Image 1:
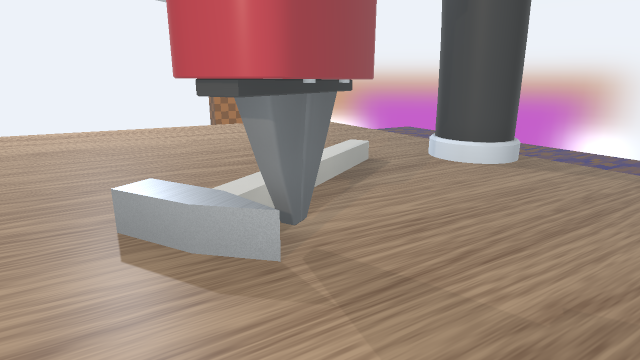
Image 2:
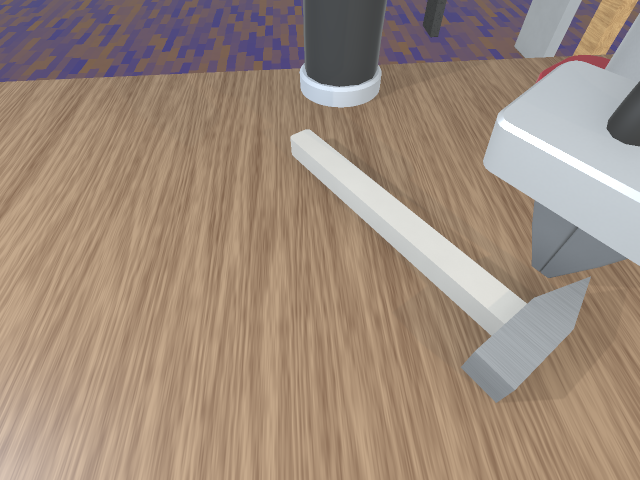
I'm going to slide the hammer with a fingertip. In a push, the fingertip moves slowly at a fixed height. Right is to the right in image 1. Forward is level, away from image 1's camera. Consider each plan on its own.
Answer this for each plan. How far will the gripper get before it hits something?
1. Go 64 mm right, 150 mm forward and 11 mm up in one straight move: All the way
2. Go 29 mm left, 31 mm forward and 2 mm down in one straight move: About 34 mm
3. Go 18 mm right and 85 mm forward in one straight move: All the way
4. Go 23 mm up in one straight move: All the way
